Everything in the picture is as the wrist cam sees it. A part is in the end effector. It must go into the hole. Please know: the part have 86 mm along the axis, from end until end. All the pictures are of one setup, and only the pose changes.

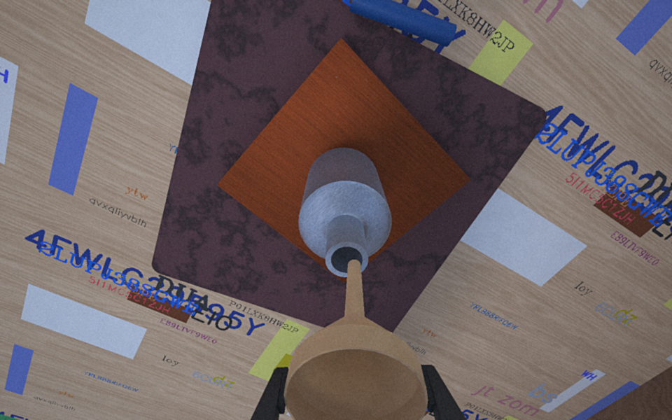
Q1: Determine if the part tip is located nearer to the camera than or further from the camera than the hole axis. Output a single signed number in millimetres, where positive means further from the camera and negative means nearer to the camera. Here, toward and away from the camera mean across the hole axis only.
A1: 1.5

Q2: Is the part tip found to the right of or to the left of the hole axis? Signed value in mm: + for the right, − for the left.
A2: 4.2

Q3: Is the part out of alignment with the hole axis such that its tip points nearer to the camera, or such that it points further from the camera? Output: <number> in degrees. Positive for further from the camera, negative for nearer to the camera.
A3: 4
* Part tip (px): (354, 265)
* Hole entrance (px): (346, 260)
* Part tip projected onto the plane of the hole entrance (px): (353, 261)
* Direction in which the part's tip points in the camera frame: [0.06, -0.38, 0.92]

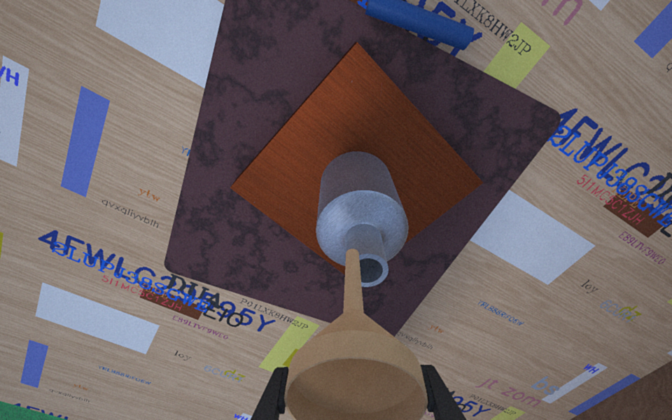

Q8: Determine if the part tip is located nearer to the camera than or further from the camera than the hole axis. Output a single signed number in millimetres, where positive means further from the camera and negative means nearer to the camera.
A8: -15.3

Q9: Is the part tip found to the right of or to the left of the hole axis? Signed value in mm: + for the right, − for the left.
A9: -7.6

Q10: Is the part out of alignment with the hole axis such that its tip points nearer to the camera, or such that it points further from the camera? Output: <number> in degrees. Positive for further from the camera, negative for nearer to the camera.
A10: 1
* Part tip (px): (352, 254)
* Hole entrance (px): (367, 270)
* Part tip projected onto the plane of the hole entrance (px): (352, 251)
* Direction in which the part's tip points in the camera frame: [0.04, -0.48, 0.88]

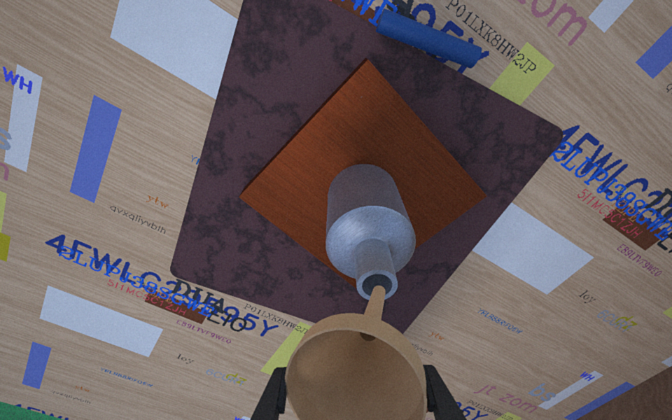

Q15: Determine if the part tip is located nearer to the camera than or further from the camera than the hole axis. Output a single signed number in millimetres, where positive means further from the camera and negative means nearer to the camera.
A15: -3.5

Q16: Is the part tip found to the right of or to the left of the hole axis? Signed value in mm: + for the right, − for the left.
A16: 0.6

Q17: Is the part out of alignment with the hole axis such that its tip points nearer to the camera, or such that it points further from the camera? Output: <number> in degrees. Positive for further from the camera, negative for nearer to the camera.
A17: 21
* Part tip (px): (379, 291)
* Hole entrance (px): (377, 285)
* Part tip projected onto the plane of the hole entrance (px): (377, 281)
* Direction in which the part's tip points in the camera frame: [0.24, -0.17, 0.96]

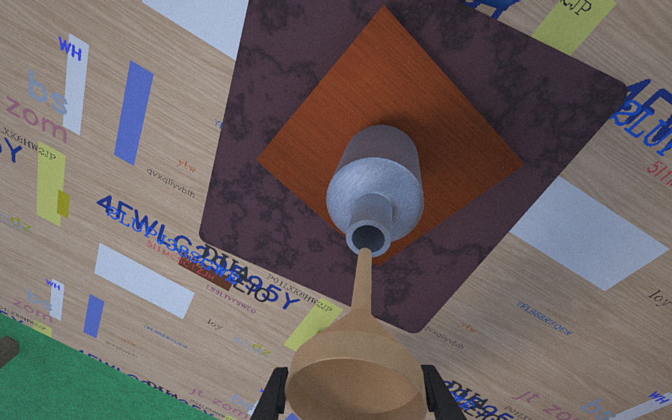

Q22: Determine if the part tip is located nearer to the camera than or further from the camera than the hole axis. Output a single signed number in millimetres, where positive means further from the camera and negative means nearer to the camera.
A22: 7.6

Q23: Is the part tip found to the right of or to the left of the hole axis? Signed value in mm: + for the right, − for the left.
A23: -0.5

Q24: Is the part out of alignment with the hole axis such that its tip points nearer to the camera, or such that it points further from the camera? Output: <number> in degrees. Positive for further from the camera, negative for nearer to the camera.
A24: 0
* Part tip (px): (365, 253)
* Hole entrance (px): (368, 239)
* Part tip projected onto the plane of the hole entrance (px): (365, 249)
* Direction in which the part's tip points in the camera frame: [0.13, -0.48, 0.87]

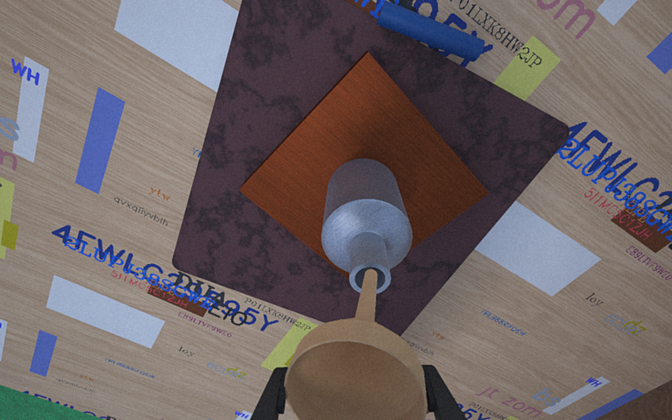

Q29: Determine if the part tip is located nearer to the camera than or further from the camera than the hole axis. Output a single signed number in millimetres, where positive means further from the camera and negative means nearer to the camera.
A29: -7.8

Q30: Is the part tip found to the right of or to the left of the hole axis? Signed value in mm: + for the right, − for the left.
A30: 0.9

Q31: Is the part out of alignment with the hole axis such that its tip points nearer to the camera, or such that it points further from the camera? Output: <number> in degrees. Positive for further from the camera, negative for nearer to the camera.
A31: 12
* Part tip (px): (371, 274)
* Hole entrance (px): (370, 279)
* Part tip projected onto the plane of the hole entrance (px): (370, 269)
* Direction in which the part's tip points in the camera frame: [0.18, -0.30, 0.94]

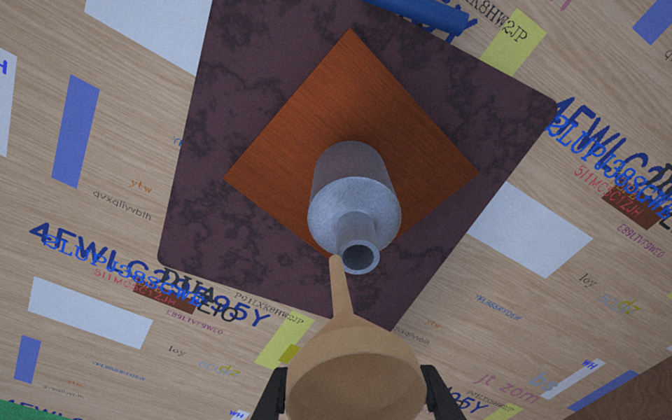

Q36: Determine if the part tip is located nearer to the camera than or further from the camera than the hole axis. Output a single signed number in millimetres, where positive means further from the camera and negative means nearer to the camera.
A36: -1.2

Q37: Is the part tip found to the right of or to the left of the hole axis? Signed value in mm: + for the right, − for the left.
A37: -13.2

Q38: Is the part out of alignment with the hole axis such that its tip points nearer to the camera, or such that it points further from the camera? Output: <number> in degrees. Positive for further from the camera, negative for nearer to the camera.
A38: 3
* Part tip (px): (335, 260)
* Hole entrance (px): (358, 257)
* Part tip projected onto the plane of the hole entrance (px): (335, 256)
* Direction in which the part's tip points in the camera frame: [-0.08, -0.42, 0.90]

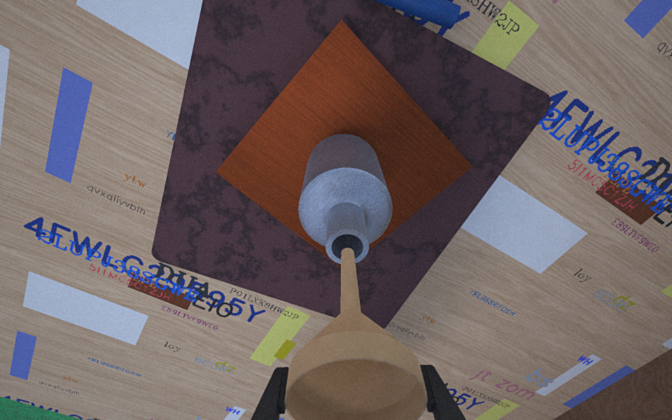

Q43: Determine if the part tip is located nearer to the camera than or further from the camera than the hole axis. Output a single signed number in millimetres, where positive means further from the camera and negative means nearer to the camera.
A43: 0.0

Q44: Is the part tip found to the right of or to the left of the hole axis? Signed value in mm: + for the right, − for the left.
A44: 0.0

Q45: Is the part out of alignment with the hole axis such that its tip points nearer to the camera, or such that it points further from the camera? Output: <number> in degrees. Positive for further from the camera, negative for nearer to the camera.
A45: 0
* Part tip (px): (347, 253)
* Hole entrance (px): (347, 247)
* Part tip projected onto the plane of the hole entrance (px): (347, 247)
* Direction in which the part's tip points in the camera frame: [0.01, -0.48, 0.88]

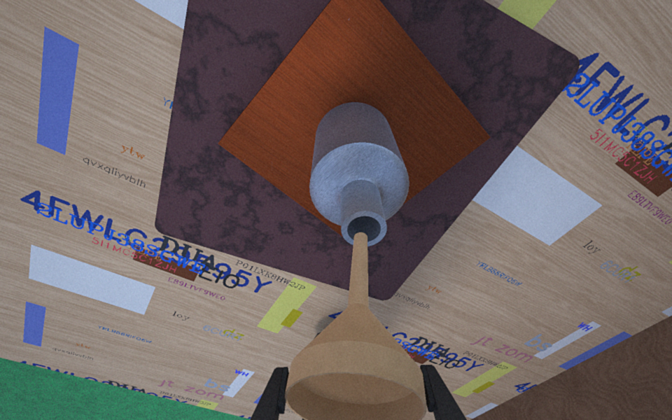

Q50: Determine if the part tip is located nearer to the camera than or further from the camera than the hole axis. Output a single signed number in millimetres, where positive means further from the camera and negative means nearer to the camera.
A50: 2.1

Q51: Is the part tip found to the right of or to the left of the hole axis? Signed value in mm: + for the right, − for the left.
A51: -2.3

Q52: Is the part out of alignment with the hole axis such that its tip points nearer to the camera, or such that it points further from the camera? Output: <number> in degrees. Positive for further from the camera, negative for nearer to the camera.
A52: -2
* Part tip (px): (360, 237)
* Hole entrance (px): (363, 229)
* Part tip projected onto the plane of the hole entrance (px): (360, 232)
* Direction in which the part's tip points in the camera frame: [0.09, -0.61, 0.79]
